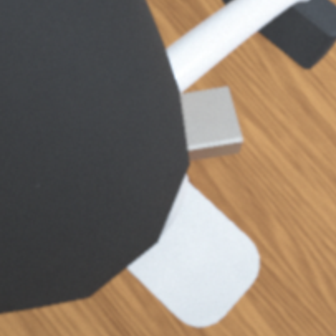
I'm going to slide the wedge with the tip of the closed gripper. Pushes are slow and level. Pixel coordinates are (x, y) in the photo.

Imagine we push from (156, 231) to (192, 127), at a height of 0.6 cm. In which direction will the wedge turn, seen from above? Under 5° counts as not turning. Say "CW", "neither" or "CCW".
CW
